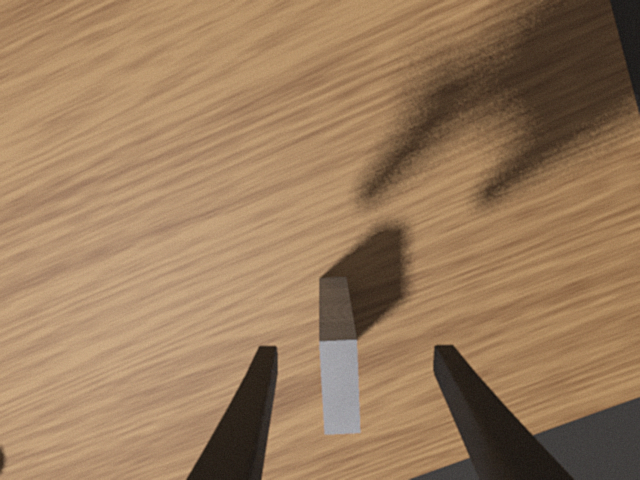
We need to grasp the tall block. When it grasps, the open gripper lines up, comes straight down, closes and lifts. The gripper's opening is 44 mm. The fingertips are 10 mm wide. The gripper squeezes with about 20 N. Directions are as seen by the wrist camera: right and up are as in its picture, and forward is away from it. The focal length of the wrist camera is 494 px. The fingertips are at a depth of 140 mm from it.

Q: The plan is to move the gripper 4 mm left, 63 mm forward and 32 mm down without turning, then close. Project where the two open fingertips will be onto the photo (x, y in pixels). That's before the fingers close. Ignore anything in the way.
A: [280, 400] and [388, 399]

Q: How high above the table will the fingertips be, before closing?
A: 29 mm

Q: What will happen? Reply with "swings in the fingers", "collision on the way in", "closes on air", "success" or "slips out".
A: closes on air

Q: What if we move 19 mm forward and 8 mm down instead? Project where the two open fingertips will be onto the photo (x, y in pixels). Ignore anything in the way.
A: [282, 369] and [419, 368]

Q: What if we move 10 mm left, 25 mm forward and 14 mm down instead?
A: [254, 383] and [386, 382]

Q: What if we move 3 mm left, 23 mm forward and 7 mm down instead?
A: [274, 363] and [408, 362]

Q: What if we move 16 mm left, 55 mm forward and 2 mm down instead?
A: [248, 329] and [360, 329]
